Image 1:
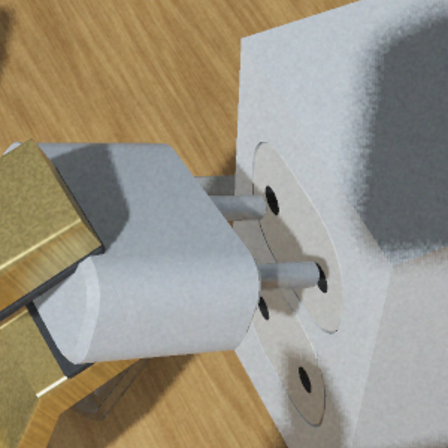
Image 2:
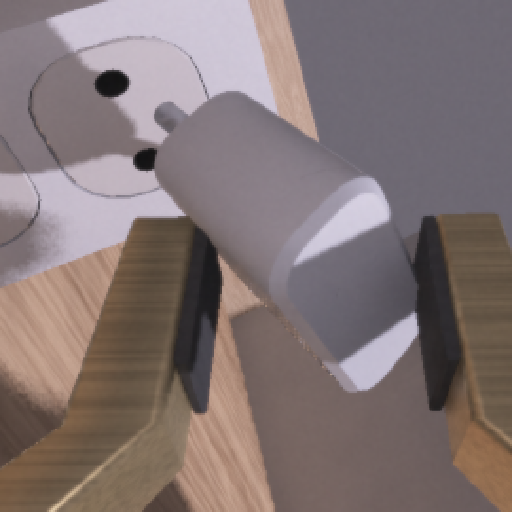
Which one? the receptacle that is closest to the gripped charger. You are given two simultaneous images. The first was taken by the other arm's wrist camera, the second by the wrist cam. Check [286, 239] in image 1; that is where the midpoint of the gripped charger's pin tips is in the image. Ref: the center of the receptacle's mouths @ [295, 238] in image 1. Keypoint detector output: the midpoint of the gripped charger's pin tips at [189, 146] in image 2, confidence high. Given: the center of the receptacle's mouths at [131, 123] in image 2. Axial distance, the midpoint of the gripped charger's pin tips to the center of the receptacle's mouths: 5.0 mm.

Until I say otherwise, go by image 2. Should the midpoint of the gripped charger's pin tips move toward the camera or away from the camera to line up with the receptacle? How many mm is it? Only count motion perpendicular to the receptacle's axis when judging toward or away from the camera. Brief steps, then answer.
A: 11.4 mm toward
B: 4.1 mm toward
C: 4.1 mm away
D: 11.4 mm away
Image 2: tip at [189, 146], receptacle at [131, 123]
Image 1: tip at [286, 239], receptacle at [295, 238]
Let g be the gap along the axis, d the offset away from image 2's camera, and s the offset to the right in image 2
s ≈ 8.9 mm
In image 2 it looks 5.8 mm out along the axis: 0.63 g + 0.78 d - 0.05 s = 5.8
In image 1 it looks 1.5 mm out along the axis: 0.95 g - 0.14 d - 0.29 s = 1.5
Solving: g = 4.9 mm, d = 4.1 mm
Final answer: B
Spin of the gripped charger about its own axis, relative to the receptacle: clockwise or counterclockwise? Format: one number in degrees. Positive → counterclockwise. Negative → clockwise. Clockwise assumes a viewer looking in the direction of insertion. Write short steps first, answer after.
Across its tip, its midline runs from [180, 154] to [197, 138]
Matched to the receptacle, that would run from [179, 152] to [198, 139]
So it's rolled about 10° counterclockwise
Final answer: 10
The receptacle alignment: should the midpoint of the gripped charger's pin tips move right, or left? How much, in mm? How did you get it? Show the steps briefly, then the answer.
Tip at [189, 146], receptacle at [131, 123]
Gap along the axis ≈ 5.0 mm
Pushed straight in, it lands at [184, 128]
Its miss has a component of 51.0 px right
Scale that way ≈ 5.7 px/mm
Offset = 51.0 / 5.7 = 8.9 mm
Final answer: 8.9 mm left
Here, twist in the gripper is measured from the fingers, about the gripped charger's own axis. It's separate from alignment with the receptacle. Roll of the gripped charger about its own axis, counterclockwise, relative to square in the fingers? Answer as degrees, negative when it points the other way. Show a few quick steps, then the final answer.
Across its tip, its midline runs from [180, 154] to [197, 138]
Square in the fingers, that would run from [178, 150] to [199, 141]
So it's rolled about 23° counterclockwise
Final answer: 23
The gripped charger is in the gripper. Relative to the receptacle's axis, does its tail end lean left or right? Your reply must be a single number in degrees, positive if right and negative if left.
21
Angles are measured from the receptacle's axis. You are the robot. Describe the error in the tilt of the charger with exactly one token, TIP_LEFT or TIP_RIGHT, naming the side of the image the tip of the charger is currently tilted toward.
TIP_LEFT
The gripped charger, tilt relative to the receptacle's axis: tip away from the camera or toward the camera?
away
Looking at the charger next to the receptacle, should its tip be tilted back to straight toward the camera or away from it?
Its tip should be tilted back toward the camera.
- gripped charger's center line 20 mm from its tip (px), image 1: [183, 243]
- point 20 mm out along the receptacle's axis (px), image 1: [192, 275]
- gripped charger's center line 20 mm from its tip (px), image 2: [253, 201]
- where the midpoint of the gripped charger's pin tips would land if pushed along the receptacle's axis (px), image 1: [312, 230]
